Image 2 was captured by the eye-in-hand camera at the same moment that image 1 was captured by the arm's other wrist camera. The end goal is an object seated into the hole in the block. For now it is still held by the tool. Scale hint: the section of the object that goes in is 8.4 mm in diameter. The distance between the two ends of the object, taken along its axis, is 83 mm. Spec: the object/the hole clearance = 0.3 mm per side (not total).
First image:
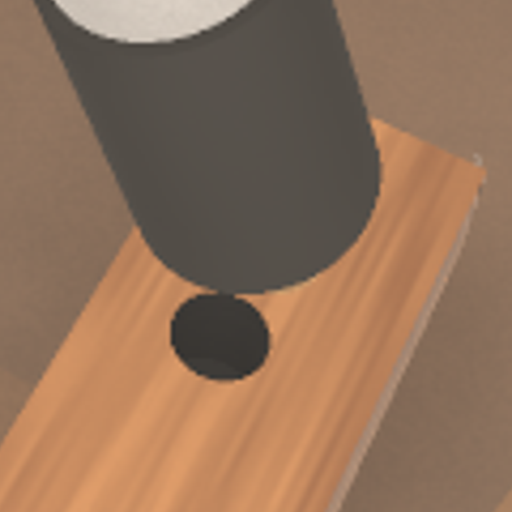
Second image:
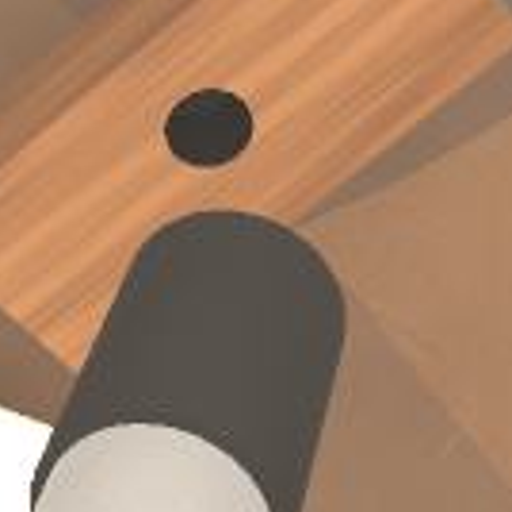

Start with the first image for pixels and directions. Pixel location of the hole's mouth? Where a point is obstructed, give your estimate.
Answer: (220, 335)
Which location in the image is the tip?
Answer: (282, 249)
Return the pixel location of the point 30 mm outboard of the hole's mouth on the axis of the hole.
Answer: (268, 124)
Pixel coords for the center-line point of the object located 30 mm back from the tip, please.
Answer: (201, 38)
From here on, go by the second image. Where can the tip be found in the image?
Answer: (253, 253)
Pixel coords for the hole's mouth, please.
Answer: (209, 128)
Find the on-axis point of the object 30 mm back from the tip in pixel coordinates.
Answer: (189, 433)
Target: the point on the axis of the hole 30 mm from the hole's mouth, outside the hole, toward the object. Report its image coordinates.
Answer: (261, 299)
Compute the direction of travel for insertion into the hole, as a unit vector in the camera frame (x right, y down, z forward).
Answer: [-0.08, -0.43, 0.90]
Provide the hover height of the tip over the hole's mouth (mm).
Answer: 17 mm
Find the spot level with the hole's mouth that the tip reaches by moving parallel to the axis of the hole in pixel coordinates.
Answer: (224, 158)
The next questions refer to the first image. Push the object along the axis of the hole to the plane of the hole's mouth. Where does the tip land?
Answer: (253, 365)
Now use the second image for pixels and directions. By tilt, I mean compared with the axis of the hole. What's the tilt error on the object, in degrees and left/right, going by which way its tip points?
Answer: 18° right
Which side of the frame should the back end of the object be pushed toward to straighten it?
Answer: Right
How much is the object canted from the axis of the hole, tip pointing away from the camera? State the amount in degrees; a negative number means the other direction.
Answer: 9
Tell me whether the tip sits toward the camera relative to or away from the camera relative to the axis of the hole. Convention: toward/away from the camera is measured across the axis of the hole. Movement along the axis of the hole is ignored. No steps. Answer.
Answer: away
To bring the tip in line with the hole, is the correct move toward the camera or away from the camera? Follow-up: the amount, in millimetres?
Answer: toward, 4 mm
